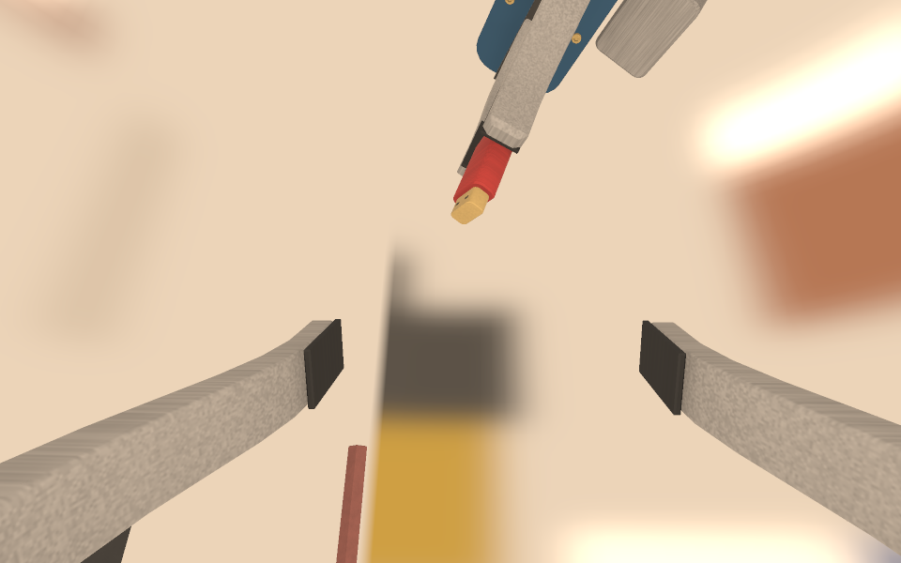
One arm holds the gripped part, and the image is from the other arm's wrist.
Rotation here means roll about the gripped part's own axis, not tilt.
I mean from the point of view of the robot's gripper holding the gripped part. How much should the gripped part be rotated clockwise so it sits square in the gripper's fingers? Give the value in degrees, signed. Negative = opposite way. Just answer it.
15
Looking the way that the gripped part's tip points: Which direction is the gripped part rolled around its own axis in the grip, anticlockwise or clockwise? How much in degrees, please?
anticlockwise, 15°
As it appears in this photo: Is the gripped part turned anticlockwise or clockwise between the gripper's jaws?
clockwise
